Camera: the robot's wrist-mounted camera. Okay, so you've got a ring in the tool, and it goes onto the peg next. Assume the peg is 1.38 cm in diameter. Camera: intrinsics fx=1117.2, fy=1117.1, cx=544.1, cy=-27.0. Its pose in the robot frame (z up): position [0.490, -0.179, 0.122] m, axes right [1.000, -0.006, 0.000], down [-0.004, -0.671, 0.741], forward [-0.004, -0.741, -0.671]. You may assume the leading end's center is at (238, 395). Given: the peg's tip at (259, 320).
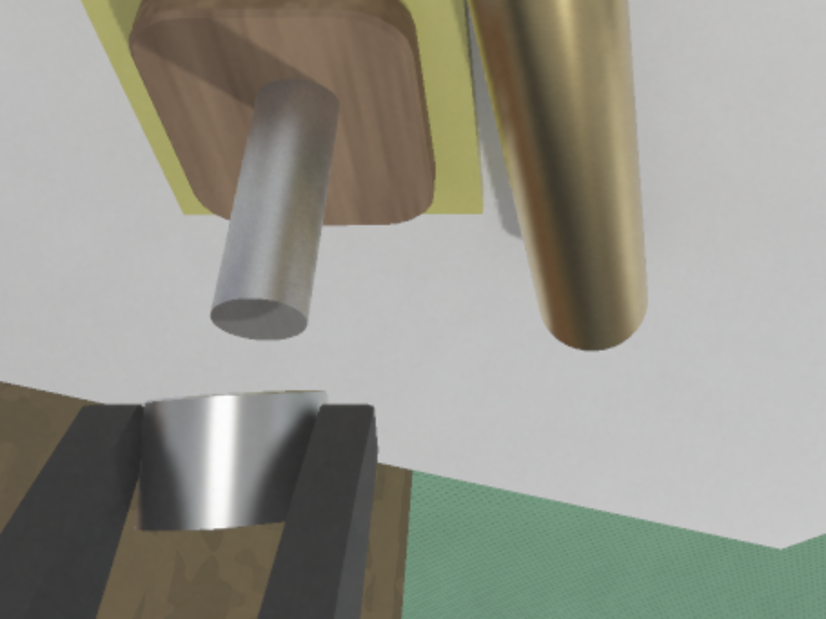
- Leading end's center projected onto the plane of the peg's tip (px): (254, 305)

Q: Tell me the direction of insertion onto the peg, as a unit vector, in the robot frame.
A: [0.00, 0.00, -1.00]
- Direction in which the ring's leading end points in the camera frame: [-0.06, -0.93, 0.37]

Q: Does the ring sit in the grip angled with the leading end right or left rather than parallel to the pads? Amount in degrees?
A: Left, 3 degrees

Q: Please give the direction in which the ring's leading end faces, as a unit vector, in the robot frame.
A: [-0.06, 0.35, -0.93]
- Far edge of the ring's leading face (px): (233, 398)
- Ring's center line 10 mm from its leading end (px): (234, 477)

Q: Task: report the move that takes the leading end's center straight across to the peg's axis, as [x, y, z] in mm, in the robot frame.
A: [-0.3, -4.6, 0.0]

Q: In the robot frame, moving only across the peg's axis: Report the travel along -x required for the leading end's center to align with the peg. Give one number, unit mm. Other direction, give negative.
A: 0

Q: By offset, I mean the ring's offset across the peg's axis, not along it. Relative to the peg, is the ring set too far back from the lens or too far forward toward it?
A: Too far forward toward the lens, 5 mm.

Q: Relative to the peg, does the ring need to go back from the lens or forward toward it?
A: Back from the lens, 5 mm.
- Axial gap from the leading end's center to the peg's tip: 13 mm

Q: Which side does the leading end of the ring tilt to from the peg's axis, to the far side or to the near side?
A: Near side
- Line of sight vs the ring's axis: 88 degrees
